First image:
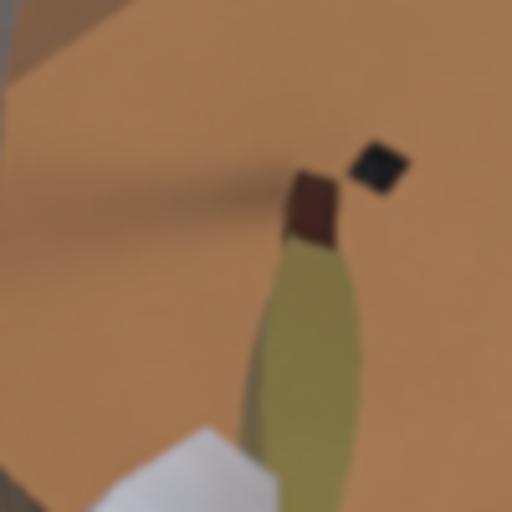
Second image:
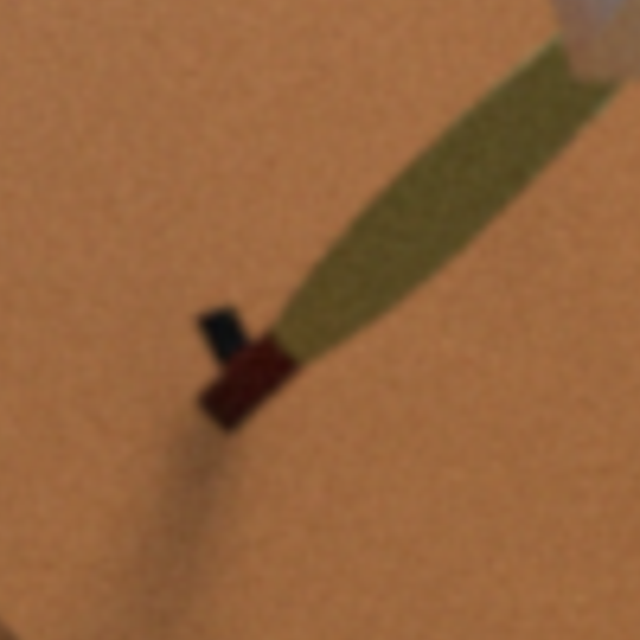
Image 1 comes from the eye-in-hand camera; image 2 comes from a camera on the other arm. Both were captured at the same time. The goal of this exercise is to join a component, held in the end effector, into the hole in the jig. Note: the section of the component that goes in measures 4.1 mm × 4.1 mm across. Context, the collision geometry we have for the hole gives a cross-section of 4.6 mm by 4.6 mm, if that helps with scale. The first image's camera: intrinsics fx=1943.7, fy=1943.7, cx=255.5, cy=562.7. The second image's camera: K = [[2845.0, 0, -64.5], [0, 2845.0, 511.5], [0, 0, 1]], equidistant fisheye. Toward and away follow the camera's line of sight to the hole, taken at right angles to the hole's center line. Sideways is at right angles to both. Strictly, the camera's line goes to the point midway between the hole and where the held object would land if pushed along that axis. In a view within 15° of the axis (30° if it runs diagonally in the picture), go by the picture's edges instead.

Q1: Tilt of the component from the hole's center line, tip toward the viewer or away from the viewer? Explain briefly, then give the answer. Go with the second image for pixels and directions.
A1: Tip at (225, 405)
30 mm back along its center line: (423, 219)
If it were straight, that would be at (484, 250)
The difference has a component of 31.2 px toward the viewer
At about 10.16 px/mm, that's 31.2 / 10.16 = 3.1 mm
Its back end leans asin(3.1 / 30) = 6° that way, so its tip points away from the viewer
Answer: Away

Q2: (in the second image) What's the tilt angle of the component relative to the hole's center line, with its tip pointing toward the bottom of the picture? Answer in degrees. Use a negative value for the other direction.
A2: 7

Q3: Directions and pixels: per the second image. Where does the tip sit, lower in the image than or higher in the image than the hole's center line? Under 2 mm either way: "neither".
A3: Lower

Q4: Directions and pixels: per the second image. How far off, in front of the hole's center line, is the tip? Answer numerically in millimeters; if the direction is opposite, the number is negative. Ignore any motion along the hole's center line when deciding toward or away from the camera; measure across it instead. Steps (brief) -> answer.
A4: The second image: tip at (225, 405), hole at (225, 336)
The first image: tip at (312, 193), hole at (378, 168)
Let g be the gap along the axis, d the offset away from the second image's camera, and s the offset downward in the second image
s ≈ 4.4 mm
In the second image it looks -2.7 mm out along the axis: 0.68 g + 0.73 d - 0.01 s = -2.7
In the first image it looks -5.9 mm across the axis (right is positive): 0.86 d - 0.51 s = -5.9
Solving: g = 0.7 mm, d = -4.3 mm
Answer: 4.3
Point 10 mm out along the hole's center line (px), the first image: (383, 234)
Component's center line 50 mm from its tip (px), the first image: (294, 504)
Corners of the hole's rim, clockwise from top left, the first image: (371, 136), (415, 161), (385, 199), (341, 175)
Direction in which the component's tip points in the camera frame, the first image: [0.05, -0.57, 0.82]
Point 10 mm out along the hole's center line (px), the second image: (304, 286)
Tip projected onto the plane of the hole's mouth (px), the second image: (219, 408)
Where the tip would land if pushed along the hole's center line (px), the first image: (312, 189)
